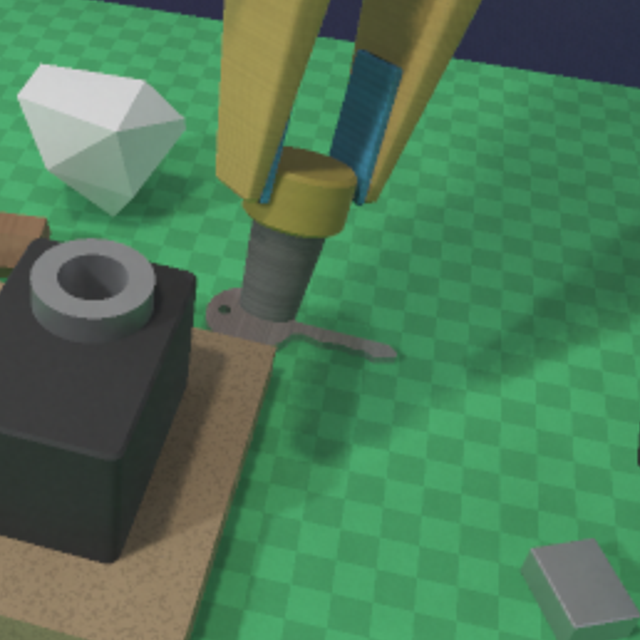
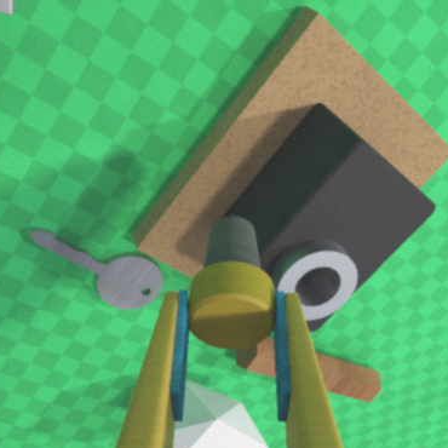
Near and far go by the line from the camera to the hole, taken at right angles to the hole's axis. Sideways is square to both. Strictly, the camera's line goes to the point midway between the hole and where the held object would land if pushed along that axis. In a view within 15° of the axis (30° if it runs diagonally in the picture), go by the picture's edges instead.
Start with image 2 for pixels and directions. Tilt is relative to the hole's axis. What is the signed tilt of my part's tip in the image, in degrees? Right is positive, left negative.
17°
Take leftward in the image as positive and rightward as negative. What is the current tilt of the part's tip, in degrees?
-17°
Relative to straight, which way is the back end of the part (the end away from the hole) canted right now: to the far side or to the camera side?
Far side
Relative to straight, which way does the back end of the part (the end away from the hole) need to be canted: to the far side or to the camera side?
Camera side
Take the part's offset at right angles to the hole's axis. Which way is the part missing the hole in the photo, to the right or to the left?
It's missing it to the left.
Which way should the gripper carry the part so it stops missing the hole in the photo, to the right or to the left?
It should carry it to the right.
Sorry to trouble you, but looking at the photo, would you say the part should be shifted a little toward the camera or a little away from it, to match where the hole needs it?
away
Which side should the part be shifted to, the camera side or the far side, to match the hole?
The far side, 39.1 mm.
